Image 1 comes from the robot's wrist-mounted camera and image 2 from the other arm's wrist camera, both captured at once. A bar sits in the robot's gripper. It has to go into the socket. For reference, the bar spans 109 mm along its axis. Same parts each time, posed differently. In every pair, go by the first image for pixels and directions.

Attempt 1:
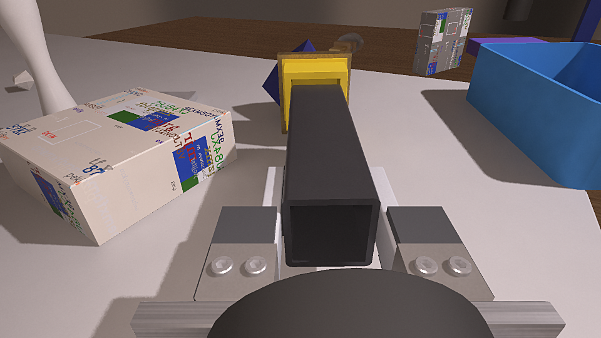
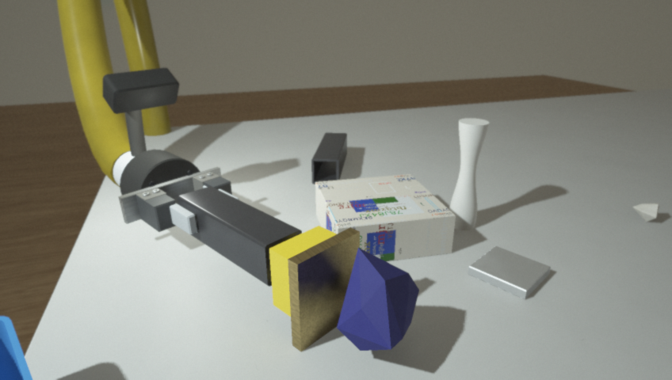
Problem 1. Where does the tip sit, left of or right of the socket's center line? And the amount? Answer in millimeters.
0 mm

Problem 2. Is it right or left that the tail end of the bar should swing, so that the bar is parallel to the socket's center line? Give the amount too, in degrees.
0°

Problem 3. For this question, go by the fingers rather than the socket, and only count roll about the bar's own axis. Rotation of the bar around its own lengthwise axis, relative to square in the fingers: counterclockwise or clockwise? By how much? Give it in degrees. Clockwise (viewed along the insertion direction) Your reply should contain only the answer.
1° counterclockwise

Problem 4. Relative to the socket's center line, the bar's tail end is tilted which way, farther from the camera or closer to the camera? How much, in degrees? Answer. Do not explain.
0°

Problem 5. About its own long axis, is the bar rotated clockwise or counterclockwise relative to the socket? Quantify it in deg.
0°
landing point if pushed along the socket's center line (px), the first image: x=315, y=102

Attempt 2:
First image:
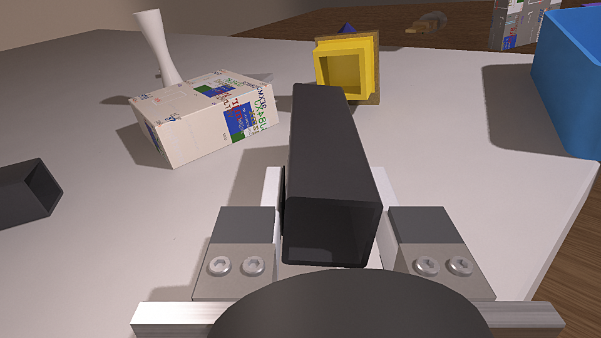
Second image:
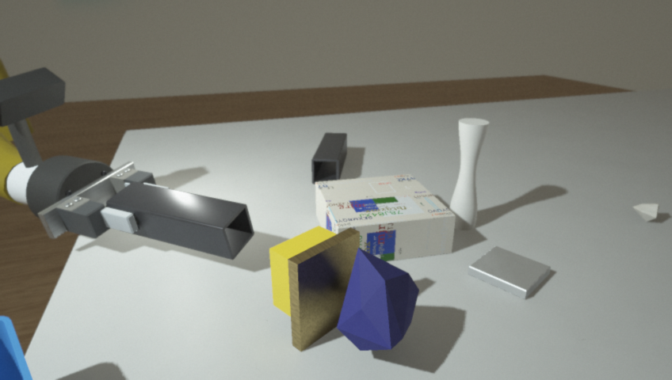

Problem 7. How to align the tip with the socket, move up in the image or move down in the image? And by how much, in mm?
0 mm

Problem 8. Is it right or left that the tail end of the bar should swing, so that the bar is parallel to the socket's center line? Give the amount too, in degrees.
20° left

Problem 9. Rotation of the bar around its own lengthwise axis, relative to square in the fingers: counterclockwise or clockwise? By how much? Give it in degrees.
5° clockwise

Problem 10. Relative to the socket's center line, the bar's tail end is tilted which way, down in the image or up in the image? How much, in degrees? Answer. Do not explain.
3° up

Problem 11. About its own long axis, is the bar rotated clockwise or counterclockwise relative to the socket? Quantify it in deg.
14° clockwise
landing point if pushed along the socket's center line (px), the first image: x=340, y=75
